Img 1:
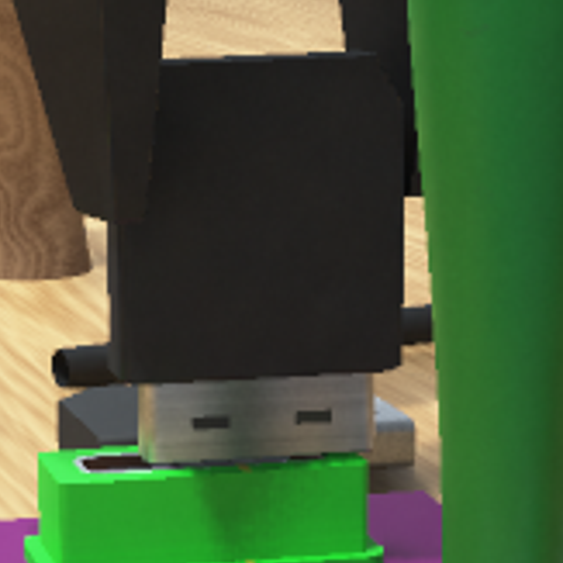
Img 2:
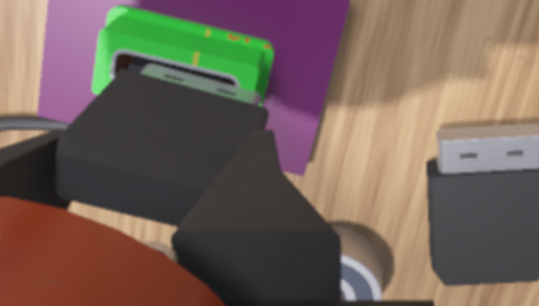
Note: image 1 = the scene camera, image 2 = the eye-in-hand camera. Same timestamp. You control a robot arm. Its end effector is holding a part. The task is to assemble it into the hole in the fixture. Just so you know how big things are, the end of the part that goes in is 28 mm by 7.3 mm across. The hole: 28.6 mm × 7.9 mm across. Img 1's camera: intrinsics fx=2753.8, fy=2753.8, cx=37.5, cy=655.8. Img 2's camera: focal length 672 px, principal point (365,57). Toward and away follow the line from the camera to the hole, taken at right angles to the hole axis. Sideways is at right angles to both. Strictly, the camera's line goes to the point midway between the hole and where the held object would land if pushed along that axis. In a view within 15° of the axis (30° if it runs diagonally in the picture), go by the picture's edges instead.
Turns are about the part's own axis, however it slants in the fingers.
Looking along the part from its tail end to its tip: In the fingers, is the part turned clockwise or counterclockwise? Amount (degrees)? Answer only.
17° clockwise
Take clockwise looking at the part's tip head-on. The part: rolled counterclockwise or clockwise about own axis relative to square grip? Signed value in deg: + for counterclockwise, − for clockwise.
17
